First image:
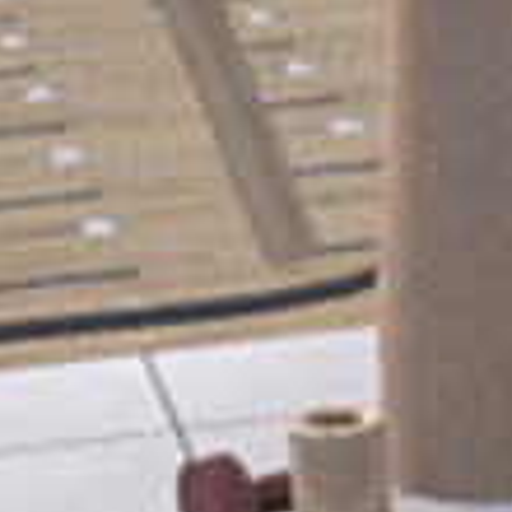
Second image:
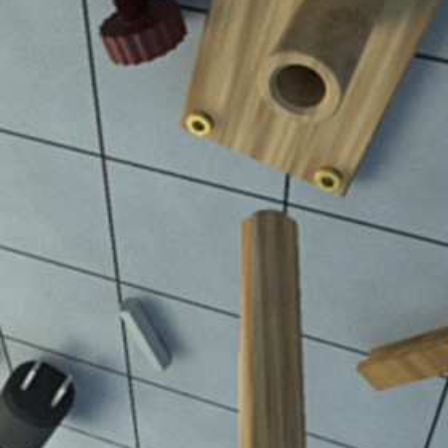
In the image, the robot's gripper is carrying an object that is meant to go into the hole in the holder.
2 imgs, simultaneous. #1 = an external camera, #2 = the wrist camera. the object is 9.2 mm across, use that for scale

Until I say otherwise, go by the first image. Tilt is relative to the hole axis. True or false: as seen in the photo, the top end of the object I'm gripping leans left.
True
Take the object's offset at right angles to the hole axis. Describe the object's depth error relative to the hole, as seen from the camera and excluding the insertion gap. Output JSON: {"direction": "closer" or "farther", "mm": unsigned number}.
{"direction": "closer", "mm": 4}
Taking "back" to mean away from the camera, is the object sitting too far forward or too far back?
too far forward
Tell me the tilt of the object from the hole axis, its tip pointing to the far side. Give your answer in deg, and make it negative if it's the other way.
21.6
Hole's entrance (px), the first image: [335, 417]
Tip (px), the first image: [293, 256]
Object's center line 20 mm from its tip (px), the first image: [252, 155]
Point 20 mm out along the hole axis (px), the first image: [324, 297]
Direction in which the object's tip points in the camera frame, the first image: [0.22, 0.65, 0.73]
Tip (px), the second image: [268, 217]
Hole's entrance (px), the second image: [299, 89]
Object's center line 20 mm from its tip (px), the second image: [270, 338]
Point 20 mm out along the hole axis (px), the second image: [264, 157]
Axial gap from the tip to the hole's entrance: 28 mm
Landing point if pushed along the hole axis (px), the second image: [316, 114]
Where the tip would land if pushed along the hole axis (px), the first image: [309, 428]
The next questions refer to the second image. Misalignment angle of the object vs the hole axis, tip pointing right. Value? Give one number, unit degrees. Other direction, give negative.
-22.7
